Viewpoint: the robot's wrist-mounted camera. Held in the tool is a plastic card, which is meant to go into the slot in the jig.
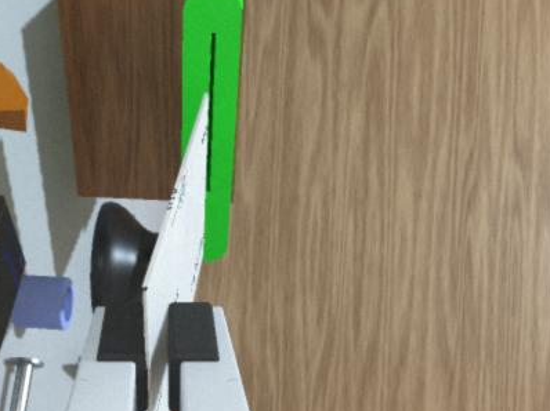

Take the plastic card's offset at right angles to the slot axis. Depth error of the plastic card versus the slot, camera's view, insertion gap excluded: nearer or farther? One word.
farther
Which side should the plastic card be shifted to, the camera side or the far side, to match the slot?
The camera side, 7.3 mm.
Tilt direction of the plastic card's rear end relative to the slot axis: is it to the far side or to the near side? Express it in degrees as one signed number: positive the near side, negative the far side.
-2
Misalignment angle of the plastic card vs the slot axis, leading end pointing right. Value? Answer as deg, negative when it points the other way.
4
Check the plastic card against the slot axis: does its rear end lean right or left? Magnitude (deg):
Left, 4°
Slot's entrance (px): [210, 118]
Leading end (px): [204, 180]
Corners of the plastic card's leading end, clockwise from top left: [204, 97], [208, 97], [203, 249], [200, 249]
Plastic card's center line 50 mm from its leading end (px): [178, 281]
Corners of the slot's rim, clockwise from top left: [211, 36], [215, 36], [209, 189], [205, 189]
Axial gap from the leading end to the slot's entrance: 29.2 mm
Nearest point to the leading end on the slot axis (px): [205, 157]
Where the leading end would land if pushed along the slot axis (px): [208, 139]
